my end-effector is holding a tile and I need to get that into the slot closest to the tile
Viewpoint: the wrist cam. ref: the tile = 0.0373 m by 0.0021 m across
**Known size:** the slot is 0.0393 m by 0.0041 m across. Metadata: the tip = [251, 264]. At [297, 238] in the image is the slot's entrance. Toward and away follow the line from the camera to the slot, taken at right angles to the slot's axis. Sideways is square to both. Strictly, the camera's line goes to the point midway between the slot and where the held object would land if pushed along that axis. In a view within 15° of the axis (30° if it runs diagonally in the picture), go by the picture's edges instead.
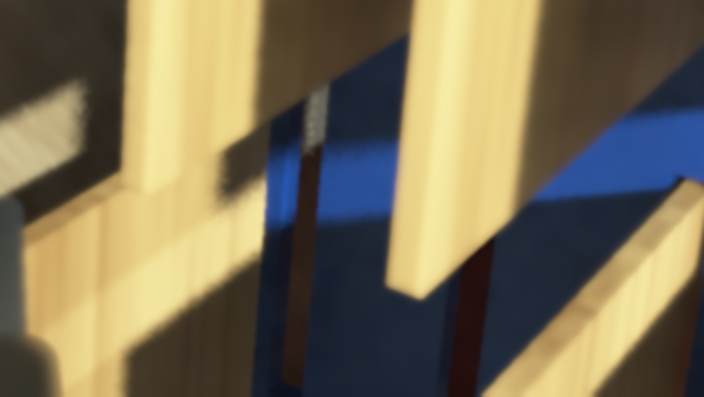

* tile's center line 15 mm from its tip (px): [167, 326]
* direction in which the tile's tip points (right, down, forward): [0.63, -0.24, 0.74]
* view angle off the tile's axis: 41.2°
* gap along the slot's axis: 7.0 mm
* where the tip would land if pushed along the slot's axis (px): [287, 237]
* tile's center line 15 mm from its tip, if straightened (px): [167, 326]
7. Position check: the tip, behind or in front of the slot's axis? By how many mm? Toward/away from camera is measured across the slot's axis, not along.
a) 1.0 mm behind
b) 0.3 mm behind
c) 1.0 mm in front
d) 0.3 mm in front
a
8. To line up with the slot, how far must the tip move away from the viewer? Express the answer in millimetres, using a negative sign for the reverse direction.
-1.0
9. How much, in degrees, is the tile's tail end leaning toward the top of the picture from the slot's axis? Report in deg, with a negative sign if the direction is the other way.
0.0
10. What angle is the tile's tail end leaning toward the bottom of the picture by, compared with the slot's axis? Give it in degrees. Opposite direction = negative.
0.0
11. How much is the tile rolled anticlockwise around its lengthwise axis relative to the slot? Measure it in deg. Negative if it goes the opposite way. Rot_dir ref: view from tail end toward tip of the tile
0.0
